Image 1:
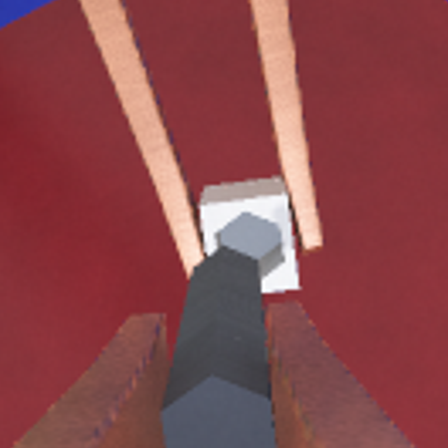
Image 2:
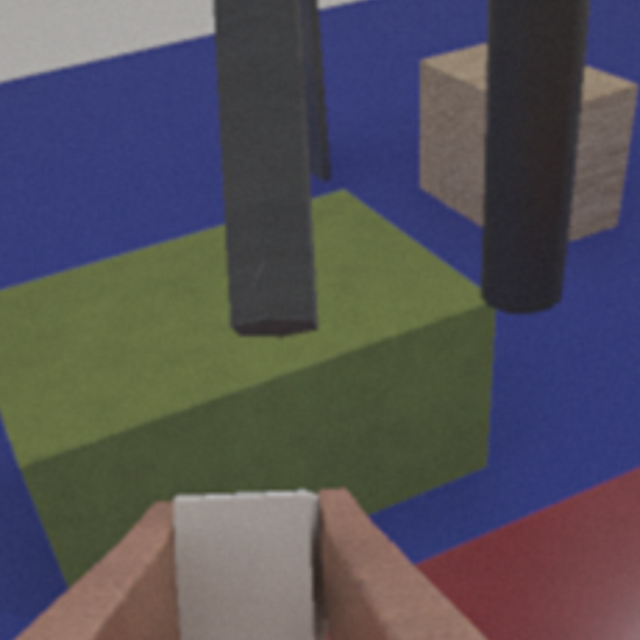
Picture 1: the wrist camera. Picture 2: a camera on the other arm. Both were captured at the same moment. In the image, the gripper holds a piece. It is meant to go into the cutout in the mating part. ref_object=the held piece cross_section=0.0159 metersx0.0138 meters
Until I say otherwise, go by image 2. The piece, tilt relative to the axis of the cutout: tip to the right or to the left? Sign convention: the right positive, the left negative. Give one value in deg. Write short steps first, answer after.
Tip at (275, 328)
50 mm back along its center line: (259, 36)
If it were straight, that would be at (264, 40)
The difference has a component of 5.0 px to the left
At about 5.87 px/mm, that's 5.0 / 5.87 = 0.9 mm
Its tail end leans asin(0.9 / 50) = 1° that way, so its tip points to the right
So: 1
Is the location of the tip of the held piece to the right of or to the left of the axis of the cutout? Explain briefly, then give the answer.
Tip at (275, 328), cutout at (252, 497)
Gap along the axis ≈ 28.0 mm
Pushed straight in, it lands at (281, 495)
Its miss has a component of 29.3 px to the right
Scale that way ≈ 6.06 px/mm
Offset = 29.3 / 6.06 = 4.8 mm
So: Right
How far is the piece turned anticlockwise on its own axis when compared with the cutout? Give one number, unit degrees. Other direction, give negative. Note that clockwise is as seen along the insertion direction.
-1
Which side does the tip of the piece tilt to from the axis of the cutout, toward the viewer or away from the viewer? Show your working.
Tip at (275, 328)
50 mm back along its center line: (259, 36)
If it were straight, that would be at (264, 40)
The difference has a component of 4.6 px toward the viewer
At about 3.3 px/mm, that's 4.6 / 3.3 = 1.4 mm
Its tail end leans asin(1.4 / 50) = 2° that way, so its tip points away from the viewer
So: Away
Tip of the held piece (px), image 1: (227, 281)
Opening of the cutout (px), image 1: (249, 247)
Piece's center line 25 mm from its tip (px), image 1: (226, 309)
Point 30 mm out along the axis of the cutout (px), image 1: (249, 277)
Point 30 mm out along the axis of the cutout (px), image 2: (246, 318)
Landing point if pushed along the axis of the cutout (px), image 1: (230, 253)
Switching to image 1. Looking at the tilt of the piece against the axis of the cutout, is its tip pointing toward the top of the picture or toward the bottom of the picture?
Down
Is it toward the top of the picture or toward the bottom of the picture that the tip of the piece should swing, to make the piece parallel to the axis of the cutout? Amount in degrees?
2° up
